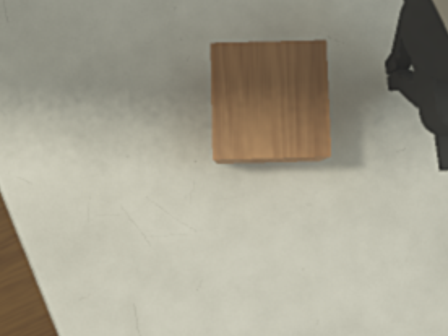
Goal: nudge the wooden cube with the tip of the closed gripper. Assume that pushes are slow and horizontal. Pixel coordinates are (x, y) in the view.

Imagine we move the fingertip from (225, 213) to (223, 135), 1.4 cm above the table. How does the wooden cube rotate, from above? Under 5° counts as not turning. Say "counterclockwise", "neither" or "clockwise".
clockwise
